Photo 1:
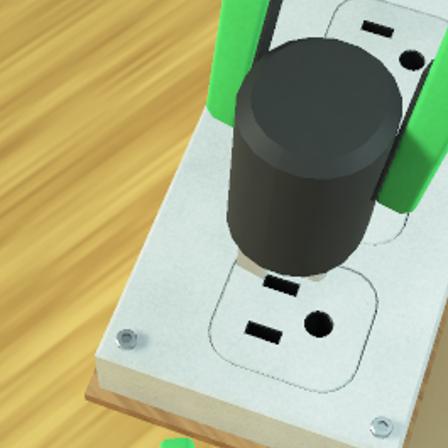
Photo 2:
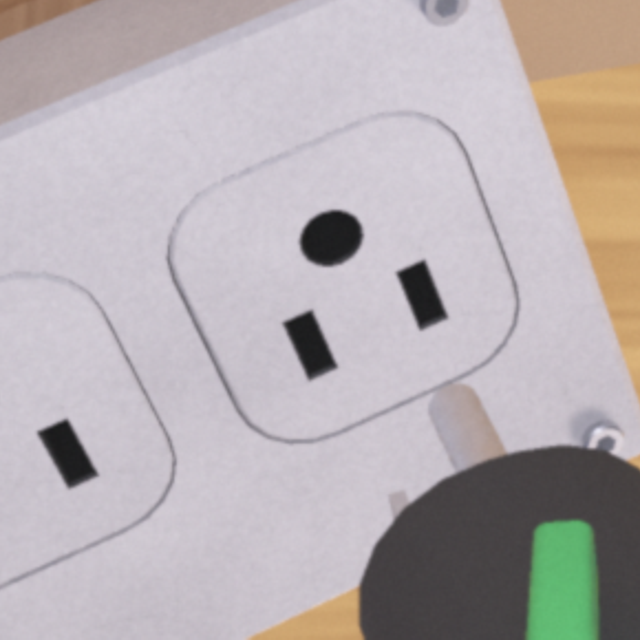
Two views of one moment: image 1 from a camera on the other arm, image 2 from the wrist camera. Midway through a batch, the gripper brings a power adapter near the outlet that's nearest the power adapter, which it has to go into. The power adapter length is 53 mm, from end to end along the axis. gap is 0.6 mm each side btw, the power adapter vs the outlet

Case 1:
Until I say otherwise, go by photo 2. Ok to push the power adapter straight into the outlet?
Not yet. Twist the power adapter 11.3 deg counterclockwise, as seen from its back end. Shift the power adapter 2.4 mm left and 3.2 mm closer to the camera. Then push it straight in.
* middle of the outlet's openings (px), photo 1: (294, 315)
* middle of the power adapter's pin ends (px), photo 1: (289, 258)
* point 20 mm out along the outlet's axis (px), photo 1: (303, 273)
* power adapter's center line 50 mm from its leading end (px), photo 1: (318, 107)
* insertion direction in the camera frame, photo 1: [-0.02, 0.42, 0.91]
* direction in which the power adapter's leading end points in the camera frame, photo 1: [-0.02, 0.42, 0.91]
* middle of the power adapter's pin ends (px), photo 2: (459, 453)
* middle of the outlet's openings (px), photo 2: (350, 282)
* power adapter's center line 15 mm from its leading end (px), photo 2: (507, 553)
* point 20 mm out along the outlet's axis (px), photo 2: (399, 388)
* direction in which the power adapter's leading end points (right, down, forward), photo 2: [-0.33, -0.43, 0.84]
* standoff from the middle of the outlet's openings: 28.8 mm
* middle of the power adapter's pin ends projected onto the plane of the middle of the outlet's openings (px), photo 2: (382, 295)
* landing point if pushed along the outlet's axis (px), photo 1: (277, 320)
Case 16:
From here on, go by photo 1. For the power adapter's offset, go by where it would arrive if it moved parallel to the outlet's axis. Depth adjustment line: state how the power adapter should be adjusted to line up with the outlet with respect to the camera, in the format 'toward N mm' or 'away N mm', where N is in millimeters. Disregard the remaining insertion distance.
away 2.1 mm
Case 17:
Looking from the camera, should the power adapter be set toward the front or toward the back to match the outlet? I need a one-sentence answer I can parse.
It should be set toward the back.
